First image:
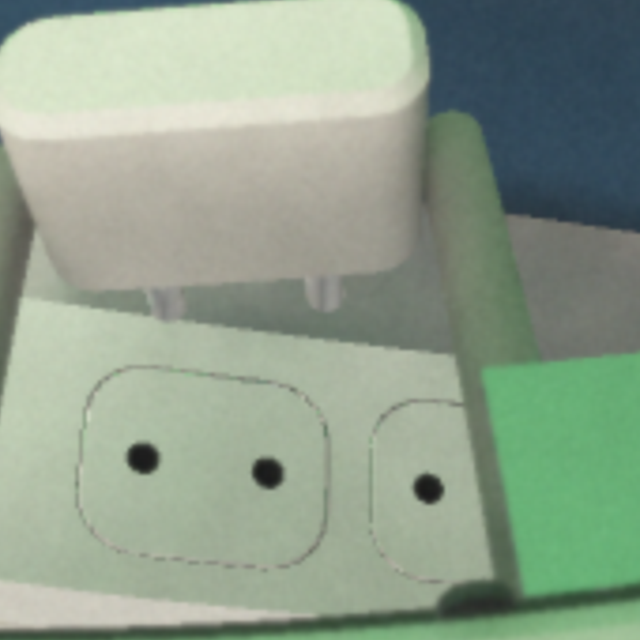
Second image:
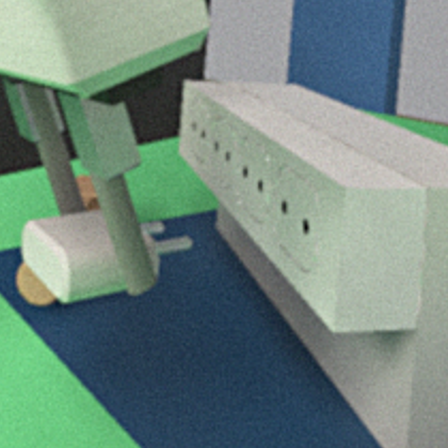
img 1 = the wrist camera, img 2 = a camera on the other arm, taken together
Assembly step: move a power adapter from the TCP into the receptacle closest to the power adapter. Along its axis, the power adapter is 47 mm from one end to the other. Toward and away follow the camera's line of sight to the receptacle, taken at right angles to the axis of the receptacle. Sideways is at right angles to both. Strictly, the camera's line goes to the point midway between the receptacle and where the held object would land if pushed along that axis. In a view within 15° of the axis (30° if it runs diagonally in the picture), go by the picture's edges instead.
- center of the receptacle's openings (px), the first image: (206, 465)
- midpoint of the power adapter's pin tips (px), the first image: (247, 303)
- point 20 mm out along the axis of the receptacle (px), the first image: (231, 419)
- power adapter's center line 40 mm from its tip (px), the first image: (212, 101)
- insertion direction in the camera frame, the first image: [-0.23, 0.56, 0.80]
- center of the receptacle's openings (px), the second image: (294, 216)
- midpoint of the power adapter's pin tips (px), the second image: (174, 235)
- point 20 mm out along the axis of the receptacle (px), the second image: (242, 216)
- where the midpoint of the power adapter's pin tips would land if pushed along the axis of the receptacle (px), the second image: (297, 234)
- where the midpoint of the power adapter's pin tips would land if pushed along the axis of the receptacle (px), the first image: (186, 430)

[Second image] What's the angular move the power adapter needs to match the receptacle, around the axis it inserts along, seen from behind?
5 degrees clockwise

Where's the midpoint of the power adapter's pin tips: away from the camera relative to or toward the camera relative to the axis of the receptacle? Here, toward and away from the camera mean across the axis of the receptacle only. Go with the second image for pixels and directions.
toward

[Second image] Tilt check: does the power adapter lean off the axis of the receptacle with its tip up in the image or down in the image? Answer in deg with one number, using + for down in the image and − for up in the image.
-8

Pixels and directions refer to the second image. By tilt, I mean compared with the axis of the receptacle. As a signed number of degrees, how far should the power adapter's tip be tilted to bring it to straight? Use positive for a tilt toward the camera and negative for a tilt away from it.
+15°

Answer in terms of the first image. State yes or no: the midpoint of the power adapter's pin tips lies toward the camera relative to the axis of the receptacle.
no
